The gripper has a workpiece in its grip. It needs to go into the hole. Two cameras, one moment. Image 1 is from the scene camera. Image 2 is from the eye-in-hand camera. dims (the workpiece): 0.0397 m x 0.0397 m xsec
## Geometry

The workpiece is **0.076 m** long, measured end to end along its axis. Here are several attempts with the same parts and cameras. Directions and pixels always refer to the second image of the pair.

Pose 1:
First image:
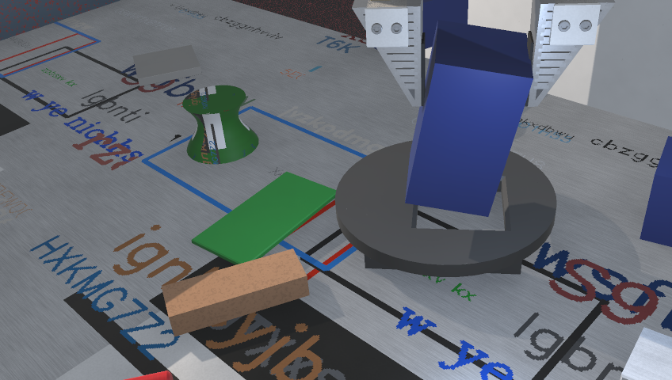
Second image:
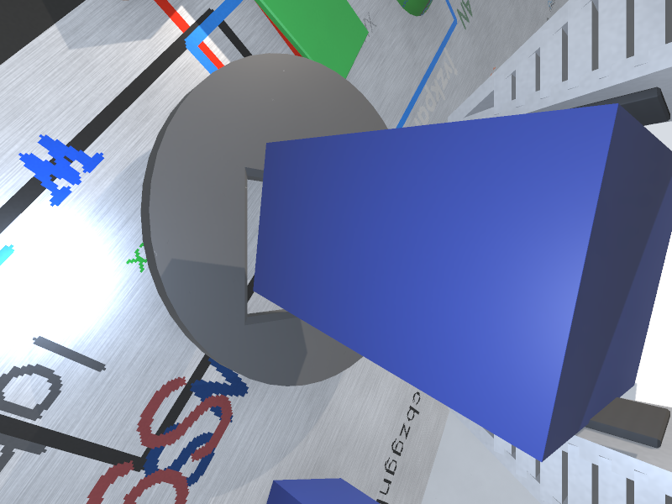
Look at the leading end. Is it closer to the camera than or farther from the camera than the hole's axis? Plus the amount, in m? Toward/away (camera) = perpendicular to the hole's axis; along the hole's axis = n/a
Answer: Closer, 0.0070 m

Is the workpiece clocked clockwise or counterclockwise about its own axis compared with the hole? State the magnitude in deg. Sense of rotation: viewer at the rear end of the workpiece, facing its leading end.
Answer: 0.0°

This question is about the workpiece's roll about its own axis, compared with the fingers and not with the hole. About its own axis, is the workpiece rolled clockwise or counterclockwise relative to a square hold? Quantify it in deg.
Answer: Clockwise, 0.4°

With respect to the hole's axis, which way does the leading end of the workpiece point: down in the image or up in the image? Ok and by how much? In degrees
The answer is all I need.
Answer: Up, 10.0°

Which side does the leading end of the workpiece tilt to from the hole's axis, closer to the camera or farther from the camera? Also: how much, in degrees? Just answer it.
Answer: Farther, 5.1°
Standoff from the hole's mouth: 0.0155 m

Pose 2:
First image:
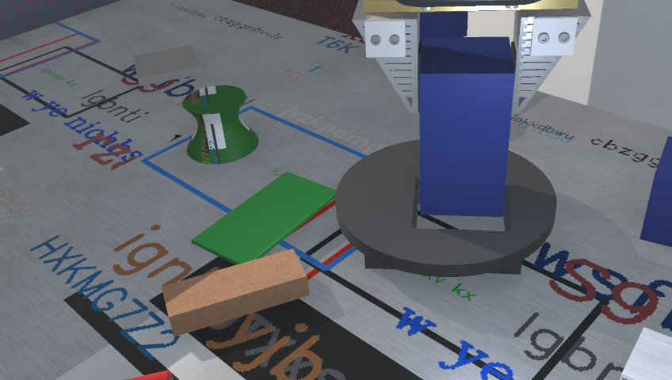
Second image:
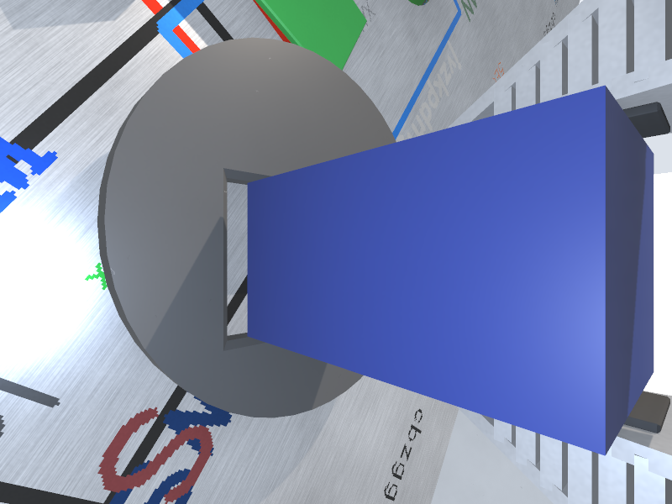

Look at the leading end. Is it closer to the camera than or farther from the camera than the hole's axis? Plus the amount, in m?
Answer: 0.0000 m

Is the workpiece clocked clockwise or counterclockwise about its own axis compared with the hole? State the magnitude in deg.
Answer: 0.0°

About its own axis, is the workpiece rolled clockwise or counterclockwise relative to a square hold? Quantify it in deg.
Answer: 0.0°

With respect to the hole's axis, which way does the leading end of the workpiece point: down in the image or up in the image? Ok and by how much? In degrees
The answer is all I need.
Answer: 0.0°

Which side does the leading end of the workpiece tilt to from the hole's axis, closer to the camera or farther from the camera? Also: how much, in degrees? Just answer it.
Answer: 0.0°
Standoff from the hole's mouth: 0.0052 m

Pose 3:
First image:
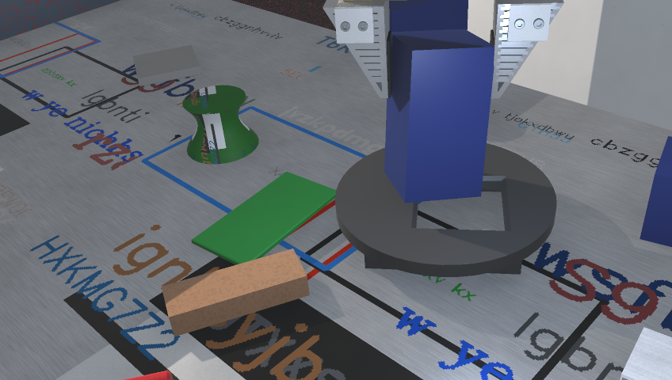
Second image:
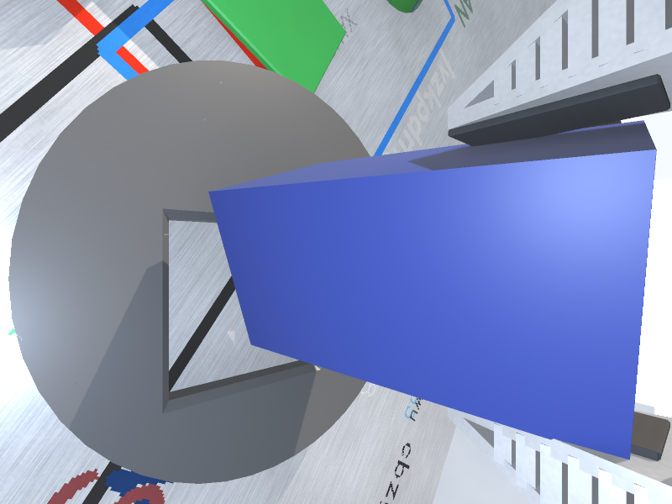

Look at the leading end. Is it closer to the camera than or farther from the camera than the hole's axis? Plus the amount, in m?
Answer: Farther, 0.0058 m

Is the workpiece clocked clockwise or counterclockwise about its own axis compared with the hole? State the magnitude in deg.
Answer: Counterclockwise, 19.5°

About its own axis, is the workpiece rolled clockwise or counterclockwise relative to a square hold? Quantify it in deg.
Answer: Counterclockwise, 19.7°

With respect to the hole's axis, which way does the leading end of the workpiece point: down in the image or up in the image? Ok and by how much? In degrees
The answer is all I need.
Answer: Up, 1.6°

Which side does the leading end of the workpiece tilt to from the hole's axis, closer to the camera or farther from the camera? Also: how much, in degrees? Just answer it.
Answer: Closer, 10.5°
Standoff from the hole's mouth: 0.0052 m

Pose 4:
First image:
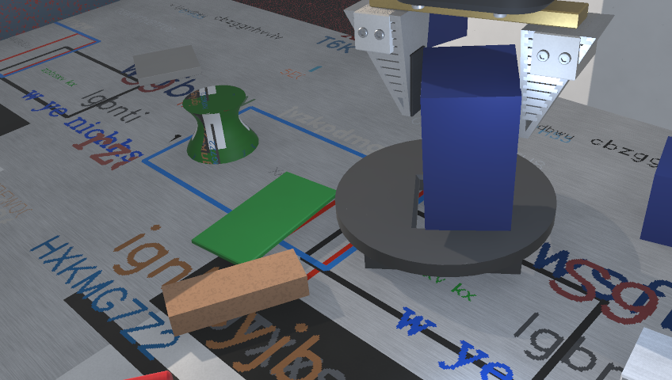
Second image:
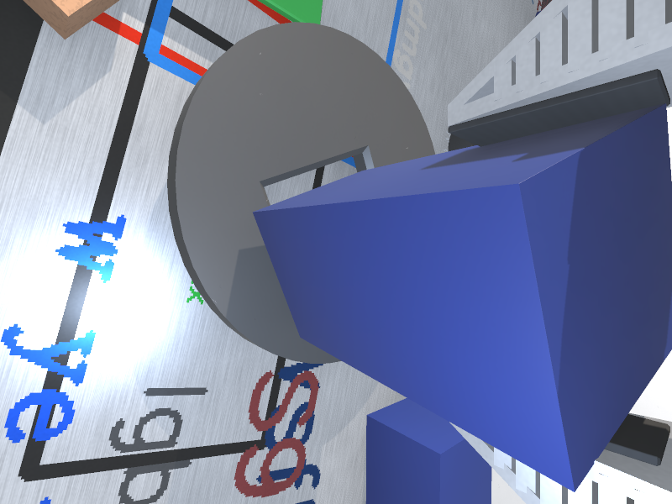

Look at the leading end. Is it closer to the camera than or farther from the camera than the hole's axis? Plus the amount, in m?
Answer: Closer, 0.0104 m

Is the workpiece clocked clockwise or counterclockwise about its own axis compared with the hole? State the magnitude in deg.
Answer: Counterclockwise, 0.3°

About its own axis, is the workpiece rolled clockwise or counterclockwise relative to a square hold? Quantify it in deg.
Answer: Counterclockwise, 23.0°

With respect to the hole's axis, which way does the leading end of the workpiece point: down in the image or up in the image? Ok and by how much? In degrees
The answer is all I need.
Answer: Up, 1.6°

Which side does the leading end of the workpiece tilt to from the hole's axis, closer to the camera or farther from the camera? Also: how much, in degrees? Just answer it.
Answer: Farther, 7.3°
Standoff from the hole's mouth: 0.0083 m

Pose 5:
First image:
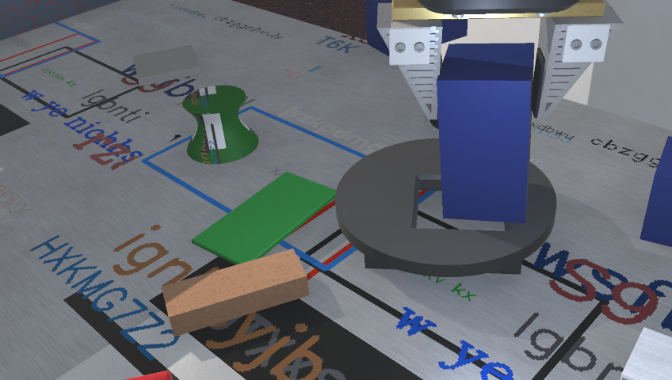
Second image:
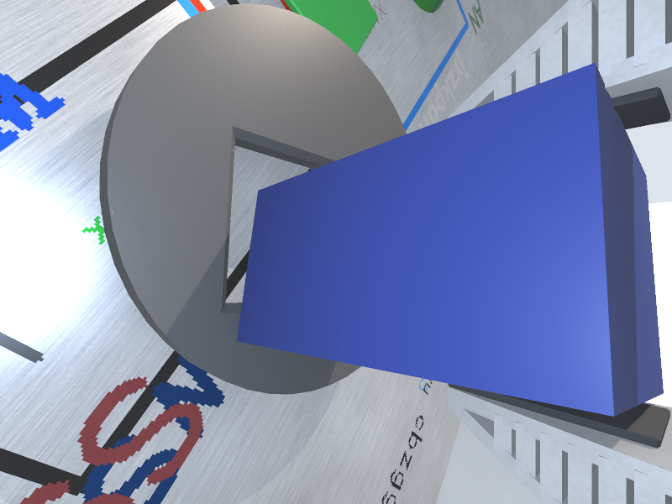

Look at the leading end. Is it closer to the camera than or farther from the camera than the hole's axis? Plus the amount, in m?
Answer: Farther, 0.0001 m

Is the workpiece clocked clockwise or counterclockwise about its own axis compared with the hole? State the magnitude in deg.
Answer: Clockwise, 7.3°

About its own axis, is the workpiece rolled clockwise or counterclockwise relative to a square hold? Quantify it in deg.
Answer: Clockwise, 11.7°

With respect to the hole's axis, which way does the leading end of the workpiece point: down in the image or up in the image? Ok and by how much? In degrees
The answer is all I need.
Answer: Down, 3.1°

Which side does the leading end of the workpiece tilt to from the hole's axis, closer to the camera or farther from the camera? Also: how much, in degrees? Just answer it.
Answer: Closer, 0.4°
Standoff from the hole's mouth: 0.0013 m
